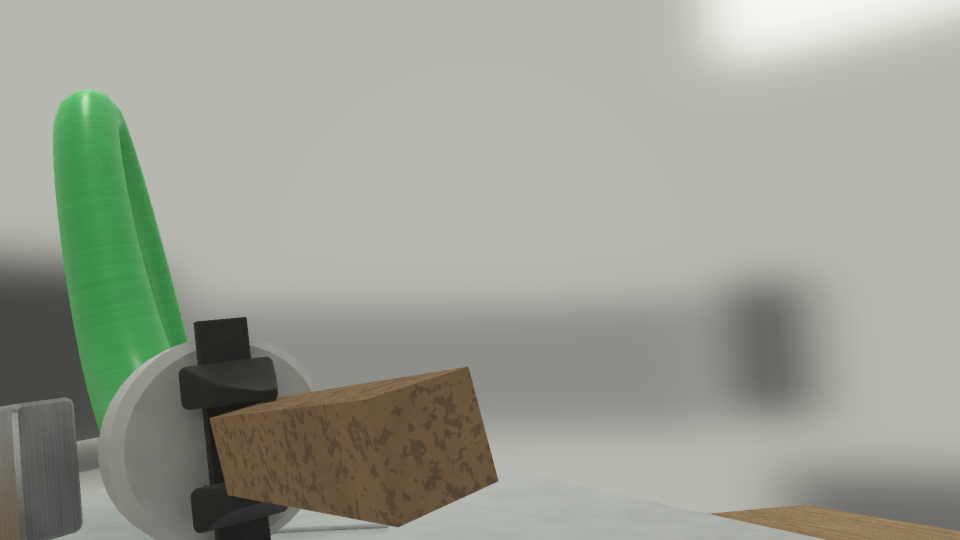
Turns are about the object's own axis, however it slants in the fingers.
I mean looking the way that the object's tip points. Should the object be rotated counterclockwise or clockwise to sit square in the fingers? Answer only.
counterclockwise

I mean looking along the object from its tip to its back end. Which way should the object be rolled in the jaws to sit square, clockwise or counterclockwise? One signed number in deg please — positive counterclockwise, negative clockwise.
-7

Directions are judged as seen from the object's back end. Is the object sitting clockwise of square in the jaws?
yes

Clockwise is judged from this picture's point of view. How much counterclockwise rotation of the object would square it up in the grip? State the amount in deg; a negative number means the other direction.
-7
